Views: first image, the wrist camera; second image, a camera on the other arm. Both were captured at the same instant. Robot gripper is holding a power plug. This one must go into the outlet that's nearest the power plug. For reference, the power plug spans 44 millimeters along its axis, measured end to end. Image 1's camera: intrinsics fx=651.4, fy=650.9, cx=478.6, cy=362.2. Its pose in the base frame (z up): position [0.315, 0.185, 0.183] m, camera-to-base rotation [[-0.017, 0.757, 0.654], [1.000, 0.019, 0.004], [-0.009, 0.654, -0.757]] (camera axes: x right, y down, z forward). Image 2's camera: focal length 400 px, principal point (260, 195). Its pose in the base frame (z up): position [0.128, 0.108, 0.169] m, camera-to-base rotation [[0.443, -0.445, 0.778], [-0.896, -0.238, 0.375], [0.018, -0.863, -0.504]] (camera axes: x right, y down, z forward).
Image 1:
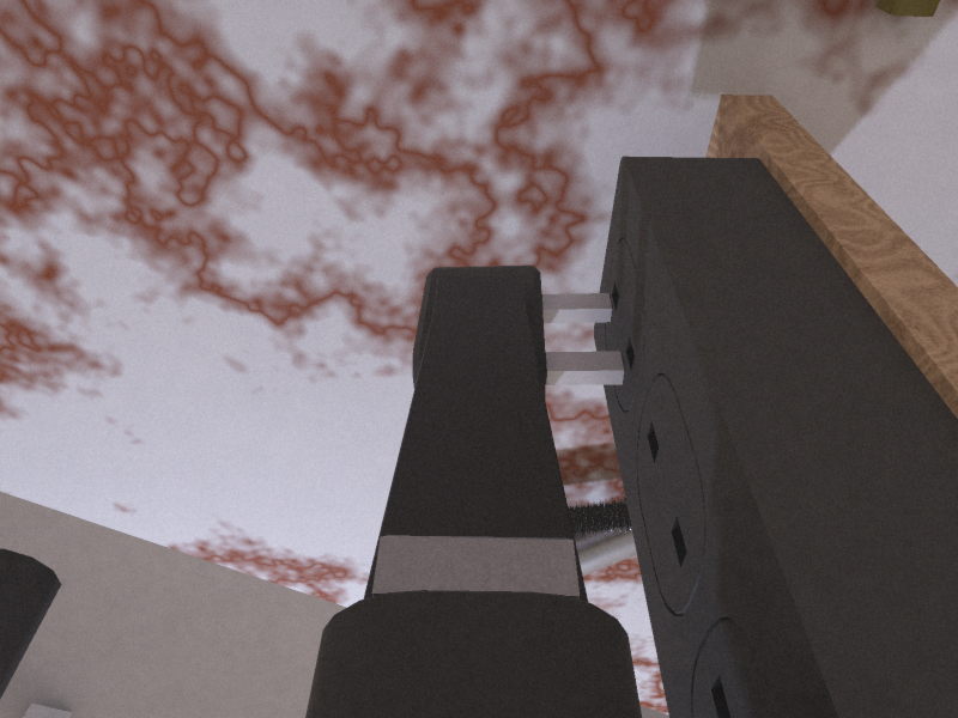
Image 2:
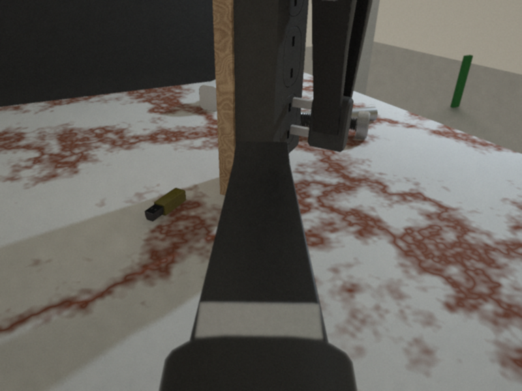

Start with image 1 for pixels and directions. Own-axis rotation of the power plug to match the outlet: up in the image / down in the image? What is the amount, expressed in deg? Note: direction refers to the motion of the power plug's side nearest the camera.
0 deg
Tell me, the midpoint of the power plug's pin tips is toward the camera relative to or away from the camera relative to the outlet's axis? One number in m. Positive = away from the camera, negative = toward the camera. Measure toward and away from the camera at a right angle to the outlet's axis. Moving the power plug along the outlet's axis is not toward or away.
-0.0040
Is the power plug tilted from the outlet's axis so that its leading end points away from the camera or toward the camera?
Toward
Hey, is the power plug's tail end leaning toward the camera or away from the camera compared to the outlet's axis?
Away
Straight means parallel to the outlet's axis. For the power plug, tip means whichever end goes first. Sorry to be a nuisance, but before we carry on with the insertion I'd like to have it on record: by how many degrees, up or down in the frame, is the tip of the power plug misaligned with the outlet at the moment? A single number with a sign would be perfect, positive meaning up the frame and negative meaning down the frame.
+2°
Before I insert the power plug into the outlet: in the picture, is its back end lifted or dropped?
Dropped
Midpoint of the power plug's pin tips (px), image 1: (617, 335)
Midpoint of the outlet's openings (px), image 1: (622, 323)
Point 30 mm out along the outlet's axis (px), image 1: (493, 321)
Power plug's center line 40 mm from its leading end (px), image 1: (441, 338)
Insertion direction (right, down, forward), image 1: [1.00, 0.01, 0.00]
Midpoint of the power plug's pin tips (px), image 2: (291, 115)
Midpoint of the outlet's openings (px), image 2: (288, 121)
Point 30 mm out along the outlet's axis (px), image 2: (325, 127)
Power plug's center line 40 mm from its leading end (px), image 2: (342, 124)
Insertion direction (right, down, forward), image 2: [-0.90, -0.24, 0.37]
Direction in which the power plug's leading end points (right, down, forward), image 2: [-0.92, -0.23, 0.31]
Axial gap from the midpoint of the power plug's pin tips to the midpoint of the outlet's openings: 0.0019 m
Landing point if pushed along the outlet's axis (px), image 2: (289, 115)
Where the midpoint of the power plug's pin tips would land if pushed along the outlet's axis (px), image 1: (625, 336)
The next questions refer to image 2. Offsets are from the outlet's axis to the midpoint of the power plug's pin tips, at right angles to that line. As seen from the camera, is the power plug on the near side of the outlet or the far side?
near
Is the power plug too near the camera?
Yes
